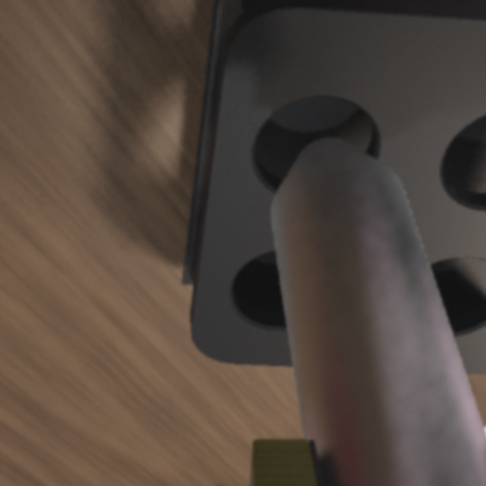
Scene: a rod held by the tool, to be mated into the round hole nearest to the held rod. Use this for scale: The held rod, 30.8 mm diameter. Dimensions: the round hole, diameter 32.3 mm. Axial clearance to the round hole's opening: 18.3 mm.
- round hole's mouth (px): (315, 151)
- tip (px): (326, 163)
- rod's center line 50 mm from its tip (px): (360, 306)
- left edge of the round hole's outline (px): (256, 166)
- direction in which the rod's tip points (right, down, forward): [0.00, -0.66, 0.75]
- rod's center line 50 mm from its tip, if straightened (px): (360, 306)
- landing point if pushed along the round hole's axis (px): (317, 121)
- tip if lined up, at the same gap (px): (325, 193)

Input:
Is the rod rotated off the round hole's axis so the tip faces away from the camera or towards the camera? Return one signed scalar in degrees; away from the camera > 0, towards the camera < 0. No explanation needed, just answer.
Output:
0

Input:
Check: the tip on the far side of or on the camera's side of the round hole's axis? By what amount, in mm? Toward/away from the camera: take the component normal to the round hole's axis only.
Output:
camera's side, 9 mm

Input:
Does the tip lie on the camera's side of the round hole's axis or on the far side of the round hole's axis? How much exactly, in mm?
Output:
camera's side, 9 mm

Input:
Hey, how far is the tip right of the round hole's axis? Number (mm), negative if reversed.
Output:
+2

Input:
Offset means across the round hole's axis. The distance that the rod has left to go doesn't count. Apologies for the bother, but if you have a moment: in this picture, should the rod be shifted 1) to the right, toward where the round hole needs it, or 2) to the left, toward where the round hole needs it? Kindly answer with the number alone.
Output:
2
